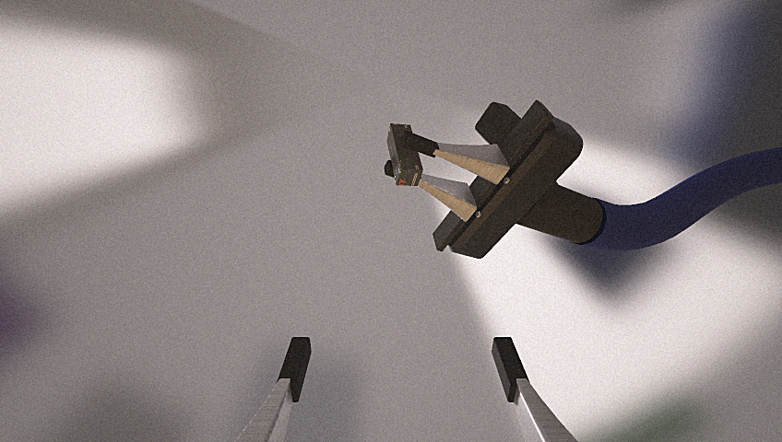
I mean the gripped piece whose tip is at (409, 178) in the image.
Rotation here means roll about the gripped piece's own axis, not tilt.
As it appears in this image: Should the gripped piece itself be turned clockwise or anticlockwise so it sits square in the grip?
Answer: Clockwise
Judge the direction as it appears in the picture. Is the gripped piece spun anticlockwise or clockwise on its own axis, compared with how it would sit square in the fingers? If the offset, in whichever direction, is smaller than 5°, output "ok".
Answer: Anticlockwise
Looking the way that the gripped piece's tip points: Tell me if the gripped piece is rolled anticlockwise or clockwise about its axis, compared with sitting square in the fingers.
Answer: Clockwise
